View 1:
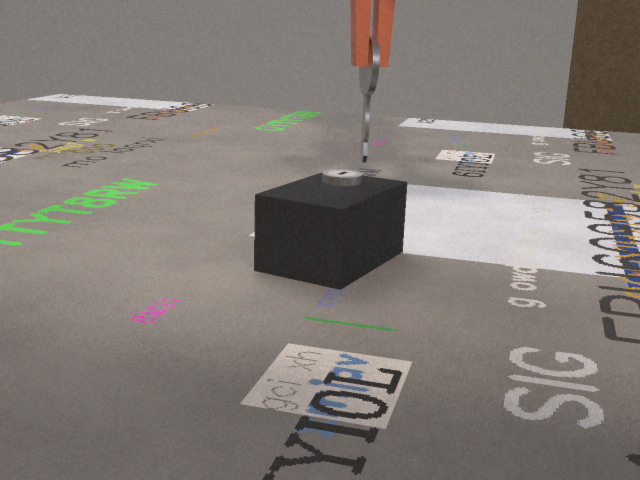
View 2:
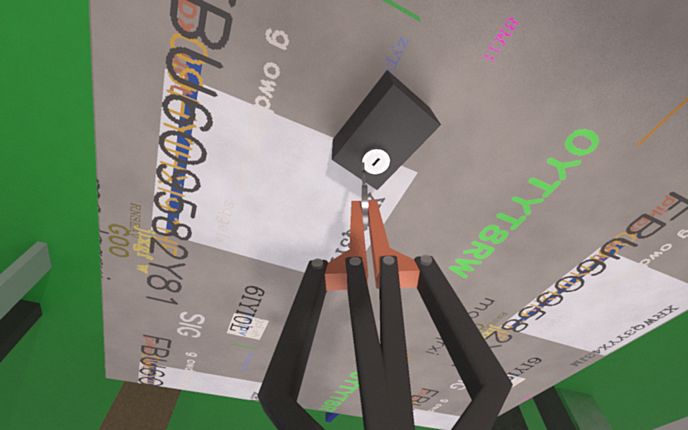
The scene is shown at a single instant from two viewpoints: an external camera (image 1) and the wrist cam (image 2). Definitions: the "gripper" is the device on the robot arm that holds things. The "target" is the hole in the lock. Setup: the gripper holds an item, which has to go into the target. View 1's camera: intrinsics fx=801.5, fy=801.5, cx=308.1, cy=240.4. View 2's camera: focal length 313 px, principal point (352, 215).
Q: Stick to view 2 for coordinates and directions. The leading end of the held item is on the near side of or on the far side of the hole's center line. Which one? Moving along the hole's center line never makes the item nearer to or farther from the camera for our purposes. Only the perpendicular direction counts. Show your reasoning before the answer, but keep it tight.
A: View 2: tip at (363, 163), hole at (375, 162)
View 1: tip at (363, 162), hole at (342, 173)
Let g be the gap along the axis, d the offset away from view 2's camera, and s the offset to the right in view 2
s ≈ -8.1 mm
In view 2 it looks -0.8 mm out along the axis: 0.48 g + 0.88 d + 0.04 s = -0.8
In view 1 it looks 4.9 mm out along the axis: 0.98 g + 0.19 d - 0.07 s = 4.9
Solving: g = 5.1 mm, d = -3.3 mm
=> Near side
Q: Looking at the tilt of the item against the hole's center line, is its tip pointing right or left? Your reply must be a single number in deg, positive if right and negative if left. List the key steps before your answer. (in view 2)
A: Tip at (363, 163)
50 mm back along its center line: (364, 220)
If it were straight, that would be at (368, 211)
The difference has a component of 5.2 px left
At about 1.99 px/mm, that's 5.2 / 1.99 = 2.6 mm
Its tail end leans asin(2.6 / 50) = 3° that way, so its tip points right
=> +3
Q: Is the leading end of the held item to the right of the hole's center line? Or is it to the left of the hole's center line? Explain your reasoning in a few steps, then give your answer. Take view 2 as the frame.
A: Tip at (363, 163), hole at (375, 162)
Gap along the axis ≈ 5.1 mm
Pushed straight in, it lands at (362, 159)
Its miss has a component of 12.7 px left
Scale that way ≈ 1.57 px/mm
Offset = 12.7 / 1.57 = 8.1 mm
=> Left
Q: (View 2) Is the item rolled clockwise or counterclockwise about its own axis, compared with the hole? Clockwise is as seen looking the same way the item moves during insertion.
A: Counterclockwise
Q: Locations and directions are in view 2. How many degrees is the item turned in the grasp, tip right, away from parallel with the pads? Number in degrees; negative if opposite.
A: +2
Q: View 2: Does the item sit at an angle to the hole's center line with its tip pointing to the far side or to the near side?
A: Near side
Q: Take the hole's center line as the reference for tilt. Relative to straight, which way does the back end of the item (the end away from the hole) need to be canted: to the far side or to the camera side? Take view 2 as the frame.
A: Camera side
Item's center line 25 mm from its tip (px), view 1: (367, 102)
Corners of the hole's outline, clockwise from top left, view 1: (336, 174), (343, 171), (348, 172), (341, 174)
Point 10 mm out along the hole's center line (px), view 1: (343, 149)
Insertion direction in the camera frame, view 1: [-0.03, 0.96, 0.28]
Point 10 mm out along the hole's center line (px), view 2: (377, 169)
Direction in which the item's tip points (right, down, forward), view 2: [0.01, -0.71, 0.71]
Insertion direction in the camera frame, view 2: [-0.03, -0.61, 0.79]
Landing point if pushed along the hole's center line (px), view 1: (363, 174)
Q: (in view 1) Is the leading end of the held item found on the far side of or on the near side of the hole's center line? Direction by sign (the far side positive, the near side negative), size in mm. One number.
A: -0.2
